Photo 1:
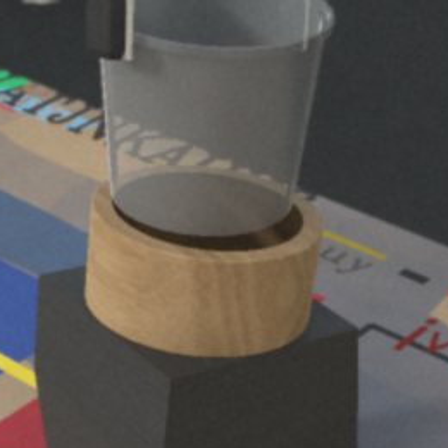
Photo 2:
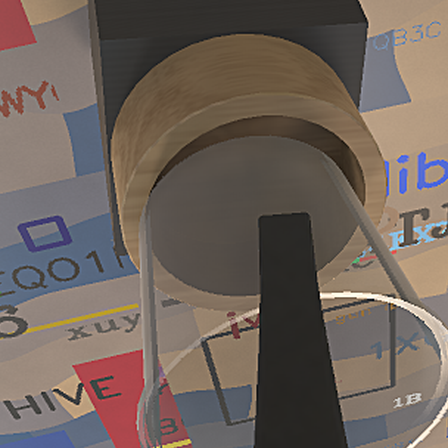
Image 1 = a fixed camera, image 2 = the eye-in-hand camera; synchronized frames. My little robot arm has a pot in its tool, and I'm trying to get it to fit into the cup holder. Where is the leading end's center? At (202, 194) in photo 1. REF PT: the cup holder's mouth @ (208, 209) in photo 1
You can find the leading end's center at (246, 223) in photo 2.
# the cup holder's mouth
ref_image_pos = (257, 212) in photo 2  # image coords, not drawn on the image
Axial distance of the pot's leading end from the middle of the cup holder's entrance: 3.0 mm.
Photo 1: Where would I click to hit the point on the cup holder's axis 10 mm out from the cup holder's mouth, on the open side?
(212, 171)
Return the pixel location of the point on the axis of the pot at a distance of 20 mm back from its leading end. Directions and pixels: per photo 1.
(206, 117)
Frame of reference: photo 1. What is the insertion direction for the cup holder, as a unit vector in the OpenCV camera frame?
[-0.13, 0.85, 0.51]
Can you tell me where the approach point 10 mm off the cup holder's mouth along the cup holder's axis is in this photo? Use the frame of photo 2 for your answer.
(267, 242)
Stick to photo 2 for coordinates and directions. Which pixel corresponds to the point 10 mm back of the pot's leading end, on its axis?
(256, 256)
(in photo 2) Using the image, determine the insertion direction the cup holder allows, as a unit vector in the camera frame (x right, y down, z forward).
[-0.19, -0.57, 0.79]
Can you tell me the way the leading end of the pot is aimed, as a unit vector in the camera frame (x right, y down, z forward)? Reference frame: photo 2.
[-0.20, -0.63, 0.75]
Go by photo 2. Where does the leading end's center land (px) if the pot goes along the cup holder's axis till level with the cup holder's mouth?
(243, 214)
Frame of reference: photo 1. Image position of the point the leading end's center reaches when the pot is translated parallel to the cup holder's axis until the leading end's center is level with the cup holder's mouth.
(200, 205)
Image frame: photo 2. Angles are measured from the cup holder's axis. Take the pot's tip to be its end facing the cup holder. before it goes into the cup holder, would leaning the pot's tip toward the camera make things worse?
yes
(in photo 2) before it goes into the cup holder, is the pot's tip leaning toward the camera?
yes
